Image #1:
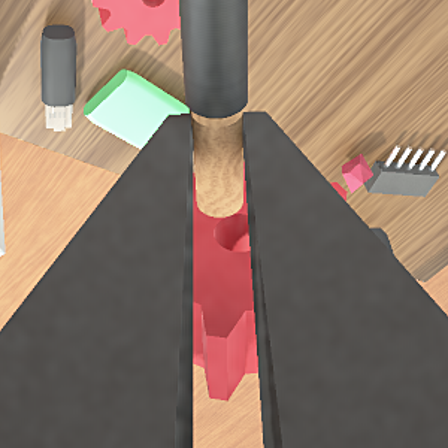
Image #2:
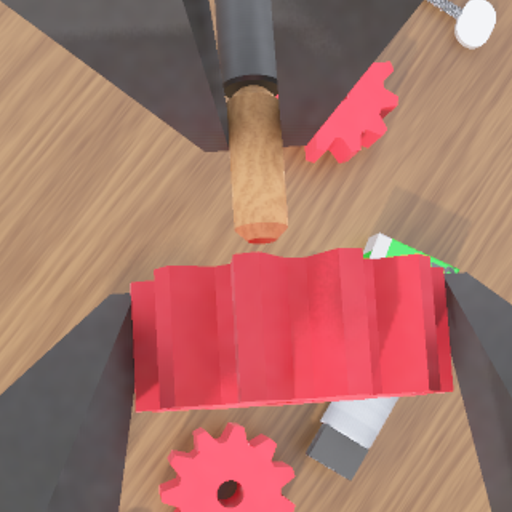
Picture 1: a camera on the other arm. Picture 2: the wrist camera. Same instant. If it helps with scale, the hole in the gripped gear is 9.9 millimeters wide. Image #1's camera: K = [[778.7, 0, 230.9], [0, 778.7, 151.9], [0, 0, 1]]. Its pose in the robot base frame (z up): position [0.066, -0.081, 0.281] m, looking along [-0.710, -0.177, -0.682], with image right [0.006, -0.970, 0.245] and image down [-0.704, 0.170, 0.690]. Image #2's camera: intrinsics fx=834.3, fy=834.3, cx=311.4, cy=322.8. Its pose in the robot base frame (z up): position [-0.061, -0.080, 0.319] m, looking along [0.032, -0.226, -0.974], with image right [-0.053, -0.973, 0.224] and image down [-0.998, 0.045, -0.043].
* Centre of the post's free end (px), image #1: (220, 208)
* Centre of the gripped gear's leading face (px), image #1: (240, 232)
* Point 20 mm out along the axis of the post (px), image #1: (222, 279)
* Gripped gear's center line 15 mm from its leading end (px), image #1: (240, 283)
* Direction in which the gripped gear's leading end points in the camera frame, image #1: [-0.01, -0.76, -0.65]
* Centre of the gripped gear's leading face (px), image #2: (287, 280)
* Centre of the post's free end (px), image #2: (262, 240)
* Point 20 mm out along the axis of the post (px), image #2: (270, 367)
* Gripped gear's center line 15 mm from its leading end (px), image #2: (293, 375)
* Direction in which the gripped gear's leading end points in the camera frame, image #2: [-0.06, -0.99, 0.11]
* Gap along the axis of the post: 6.6 mm
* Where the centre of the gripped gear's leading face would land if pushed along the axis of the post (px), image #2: (285, 239)
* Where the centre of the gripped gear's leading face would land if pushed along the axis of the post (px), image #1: (239, 207)
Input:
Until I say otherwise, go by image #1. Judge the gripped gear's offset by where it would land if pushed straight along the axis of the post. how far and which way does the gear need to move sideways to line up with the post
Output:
3.6 mm left
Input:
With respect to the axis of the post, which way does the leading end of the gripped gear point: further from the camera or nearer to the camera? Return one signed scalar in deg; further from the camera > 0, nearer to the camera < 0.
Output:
0
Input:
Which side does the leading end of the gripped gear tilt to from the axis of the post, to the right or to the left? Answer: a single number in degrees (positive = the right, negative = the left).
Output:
0
